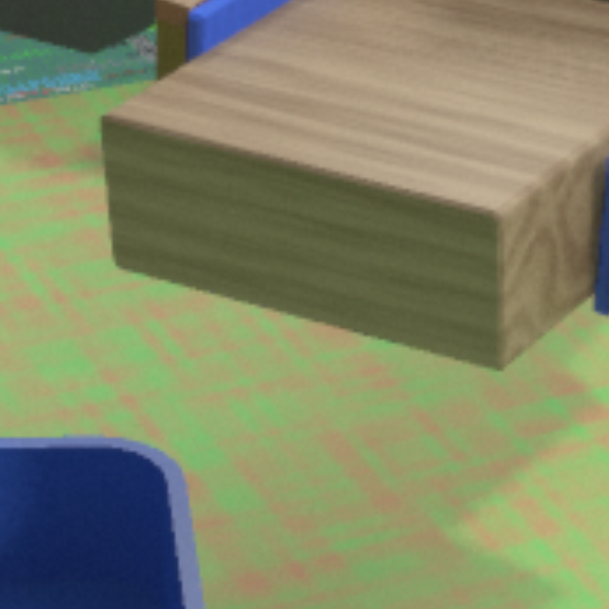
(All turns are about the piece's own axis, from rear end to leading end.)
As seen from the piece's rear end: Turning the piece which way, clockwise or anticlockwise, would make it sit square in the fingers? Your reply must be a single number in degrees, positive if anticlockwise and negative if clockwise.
+6

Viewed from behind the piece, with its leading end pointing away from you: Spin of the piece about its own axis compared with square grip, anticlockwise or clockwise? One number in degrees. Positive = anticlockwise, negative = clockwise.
-6
